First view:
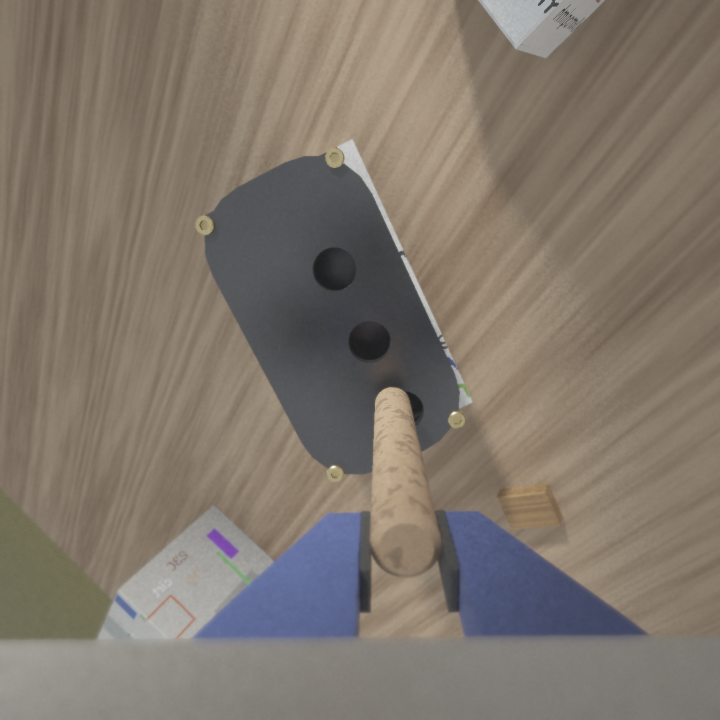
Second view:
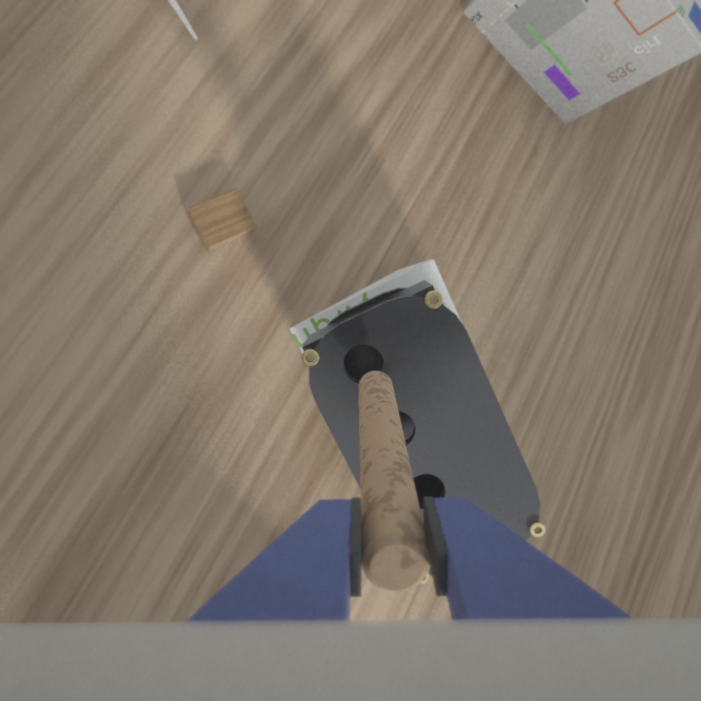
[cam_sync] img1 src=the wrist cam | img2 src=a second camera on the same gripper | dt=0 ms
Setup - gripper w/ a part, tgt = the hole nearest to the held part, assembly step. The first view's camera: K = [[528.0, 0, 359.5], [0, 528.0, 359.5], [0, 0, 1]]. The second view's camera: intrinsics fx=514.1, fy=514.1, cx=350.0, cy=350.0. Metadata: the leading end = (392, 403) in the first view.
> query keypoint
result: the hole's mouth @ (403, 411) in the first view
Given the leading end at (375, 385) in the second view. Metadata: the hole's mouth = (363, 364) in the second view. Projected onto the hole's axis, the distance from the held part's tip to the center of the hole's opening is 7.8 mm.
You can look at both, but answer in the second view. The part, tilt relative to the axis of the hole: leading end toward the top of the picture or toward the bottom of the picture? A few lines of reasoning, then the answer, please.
Leading end at (375, 385)
50 mm back along its center line: (384, 459)
If it were straight, that would be at (381, 449)
The difference has a component of 9.7 px toward the bottom of the picture
At about 4.3 px/mm, that's 9.7 / 4.3 = 2.3 mm
Its back end leans asin(2.3 / 50) = 3° that way, so its leading end points toward the top of the picture
Final answer: up
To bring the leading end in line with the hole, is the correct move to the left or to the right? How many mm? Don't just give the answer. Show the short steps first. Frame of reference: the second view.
Leading end at (375, 385), hole at (363, 364)
Gap along the axis ≈ 7.8 mm
Pushed straight in, it lands at (374, 379)
Its miss has a component of 11.6 px to the right
Scale that way ≈ 3.07 px/mm
Offset = 11.6 / 3.07 = 3.8 mm
Final answer: 3.8 mm left
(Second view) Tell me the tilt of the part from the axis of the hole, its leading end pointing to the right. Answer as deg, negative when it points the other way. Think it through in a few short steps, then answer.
Leading end at (375, 385)
50 mm back along its center line: (384, 459)
If it were straight, that would be at (381, 449)
The difference has a component of 3.2 px to the right
At about 4.61 px/mm, that's 3.2 / 4.61 = 0.7 mm
Its back end leans asin(0.7 / 50) = 1° that way, so its leading end points to the left
Final answer: -1
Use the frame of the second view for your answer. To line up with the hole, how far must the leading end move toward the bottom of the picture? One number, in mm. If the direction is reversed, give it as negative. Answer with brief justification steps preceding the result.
Leading end at (375, 385), hole at (363, 364)
Gap along the axis ≈ 7.8 mm
Pushed straight in, it lands at (374, 379)
Its miss has a component of 14.6 px toward the bottom of the picture
Scale that way ≈ 2.98 px/mm
Offset = 14.6 / 2.98 = 4.9 mm
Final answer: -4.9
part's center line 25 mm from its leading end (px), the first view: (394, 427)
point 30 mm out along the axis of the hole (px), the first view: (409, 445)
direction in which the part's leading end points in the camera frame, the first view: [0.04, -0.17, 0.99]
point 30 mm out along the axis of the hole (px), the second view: (363, 391)
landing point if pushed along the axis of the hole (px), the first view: (391, 396)
